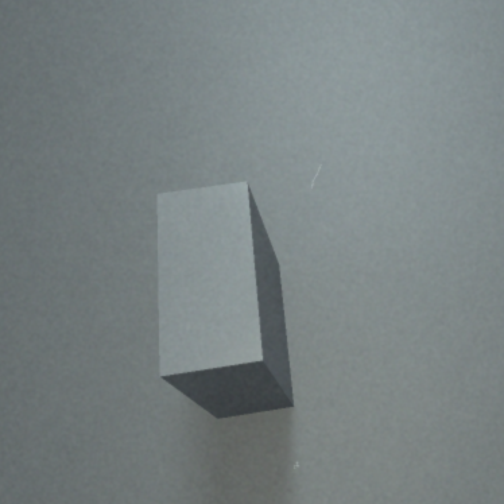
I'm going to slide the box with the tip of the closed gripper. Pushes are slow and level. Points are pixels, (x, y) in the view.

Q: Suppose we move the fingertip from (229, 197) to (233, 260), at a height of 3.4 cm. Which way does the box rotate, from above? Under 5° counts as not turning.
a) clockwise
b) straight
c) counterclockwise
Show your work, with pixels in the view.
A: In the view, it goes mostly down.
The center of mass is at (231, 309). Projected to the push's height, it's at (237, 318).
The push's line passes through the center of mass.
Pushing down, through the center of mass, slides it with almost no turn.
Answer: b
